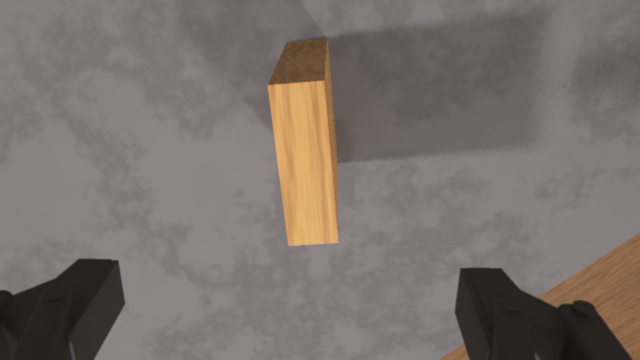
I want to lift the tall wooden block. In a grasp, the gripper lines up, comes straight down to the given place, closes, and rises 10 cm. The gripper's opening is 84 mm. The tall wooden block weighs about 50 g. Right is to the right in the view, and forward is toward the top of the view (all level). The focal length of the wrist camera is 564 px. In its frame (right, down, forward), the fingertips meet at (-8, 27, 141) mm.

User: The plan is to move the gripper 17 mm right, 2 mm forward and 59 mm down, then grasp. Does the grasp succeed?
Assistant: No.
